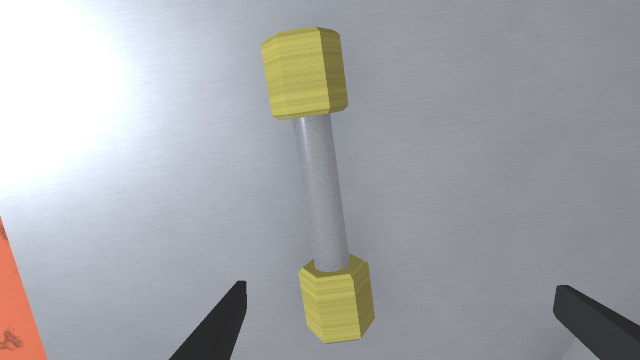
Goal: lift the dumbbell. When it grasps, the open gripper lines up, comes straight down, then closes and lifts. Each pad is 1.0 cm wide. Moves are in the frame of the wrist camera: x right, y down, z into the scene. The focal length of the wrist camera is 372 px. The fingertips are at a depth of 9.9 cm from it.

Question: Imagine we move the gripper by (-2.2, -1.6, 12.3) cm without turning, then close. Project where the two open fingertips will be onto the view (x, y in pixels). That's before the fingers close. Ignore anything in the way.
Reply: (250, 203) and (387, 205)

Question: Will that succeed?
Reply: No.
